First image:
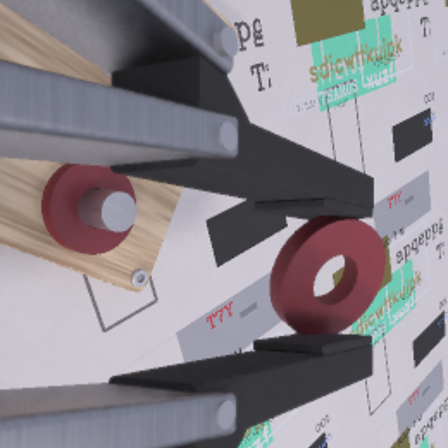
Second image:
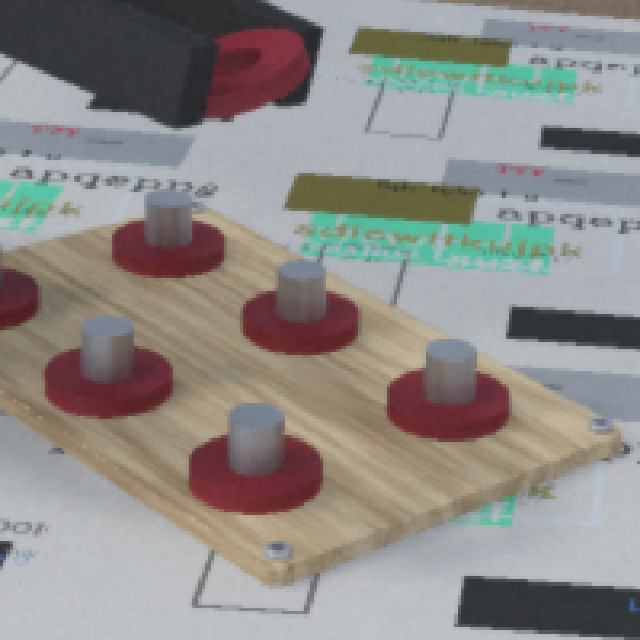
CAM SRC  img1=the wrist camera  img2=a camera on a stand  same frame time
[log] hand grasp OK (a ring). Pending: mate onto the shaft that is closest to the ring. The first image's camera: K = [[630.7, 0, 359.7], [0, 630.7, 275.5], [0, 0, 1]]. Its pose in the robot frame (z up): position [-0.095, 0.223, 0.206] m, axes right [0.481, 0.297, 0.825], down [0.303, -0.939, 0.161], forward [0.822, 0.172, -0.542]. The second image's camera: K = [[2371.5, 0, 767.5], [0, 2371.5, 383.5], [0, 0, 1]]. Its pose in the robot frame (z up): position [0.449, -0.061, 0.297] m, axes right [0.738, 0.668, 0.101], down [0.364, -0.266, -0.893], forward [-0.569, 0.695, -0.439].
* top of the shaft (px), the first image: (119, 212)
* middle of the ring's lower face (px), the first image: (323, 271)
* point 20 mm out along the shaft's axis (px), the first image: (158, 218)
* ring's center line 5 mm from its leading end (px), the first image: (334, 279)
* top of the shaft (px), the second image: (256, 415)
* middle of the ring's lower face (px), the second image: (240, 84)
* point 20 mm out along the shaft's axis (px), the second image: (256, 341)
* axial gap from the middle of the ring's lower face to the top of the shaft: 86.3 mm
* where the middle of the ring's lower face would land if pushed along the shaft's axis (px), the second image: (239, 424)
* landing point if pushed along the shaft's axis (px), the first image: (116, 230)
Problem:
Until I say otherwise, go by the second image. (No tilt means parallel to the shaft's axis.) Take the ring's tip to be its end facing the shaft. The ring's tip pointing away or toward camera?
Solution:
away
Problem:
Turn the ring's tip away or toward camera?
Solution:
toward
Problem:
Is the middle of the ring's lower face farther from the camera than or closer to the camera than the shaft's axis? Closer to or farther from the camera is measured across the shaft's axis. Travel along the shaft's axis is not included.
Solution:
closer
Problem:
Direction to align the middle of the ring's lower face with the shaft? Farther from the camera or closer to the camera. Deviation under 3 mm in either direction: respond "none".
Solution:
farther
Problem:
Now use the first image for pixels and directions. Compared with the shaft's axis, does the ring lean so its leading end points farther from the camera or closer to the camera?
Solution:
farther
